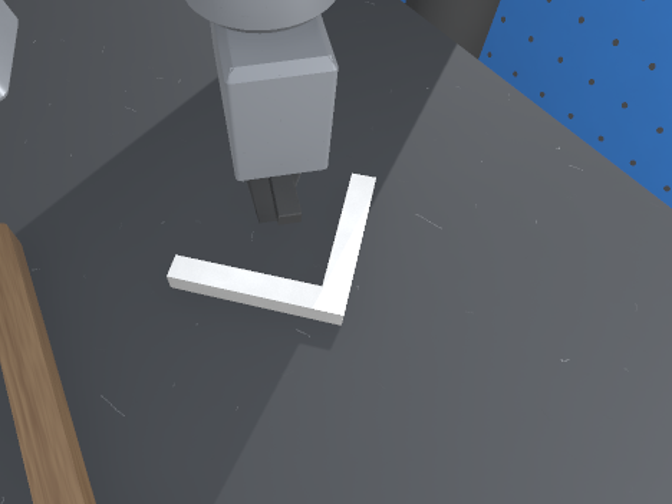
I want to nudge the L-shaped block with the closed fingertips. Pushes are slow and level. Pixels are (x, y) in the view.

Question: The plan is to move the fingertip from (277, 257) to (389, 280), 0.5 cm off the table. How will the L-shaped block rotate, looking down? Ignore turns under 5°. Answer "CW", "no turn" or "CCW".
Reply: no turn

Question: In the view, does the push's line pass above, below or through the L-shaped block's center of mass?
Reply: Through it

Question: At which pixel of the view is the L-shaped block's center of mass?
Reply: (300, 264)

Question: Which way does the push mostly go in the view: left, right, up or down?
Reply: right
